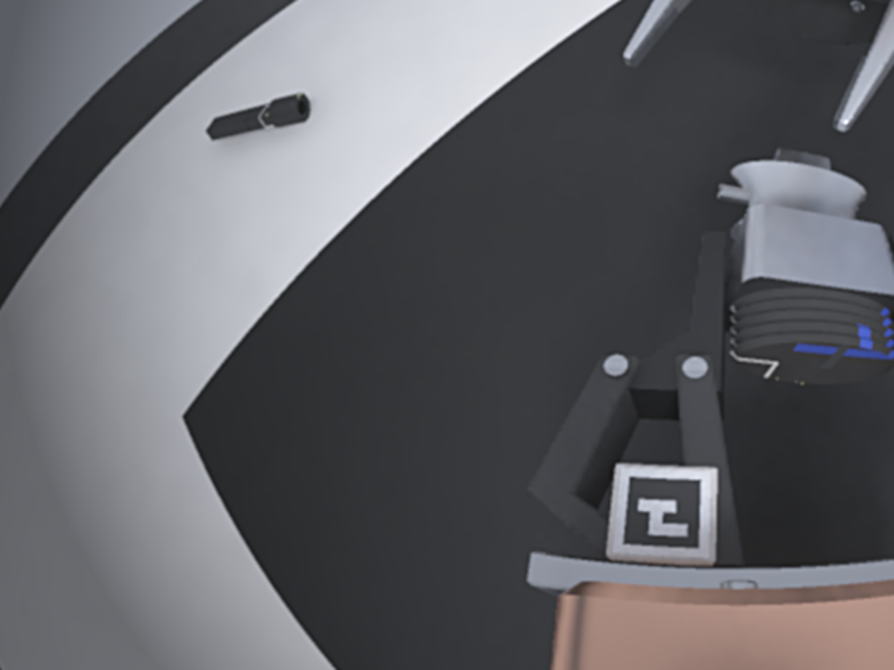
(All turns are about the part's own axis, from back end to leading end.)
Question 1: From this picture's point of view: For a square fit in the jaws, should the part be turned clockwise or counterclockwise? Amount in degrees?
15° counterclockwise
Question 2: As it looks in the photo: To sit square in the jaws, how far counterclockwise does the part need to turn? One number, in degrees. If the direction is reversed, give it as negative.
15
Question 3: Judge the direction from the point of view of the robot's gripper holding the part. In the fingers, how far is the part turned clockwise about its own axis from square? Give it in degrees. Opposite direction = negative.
15
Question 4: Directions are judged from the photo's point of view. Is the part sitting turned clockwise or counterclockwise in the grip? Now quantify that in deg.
15° clockwise
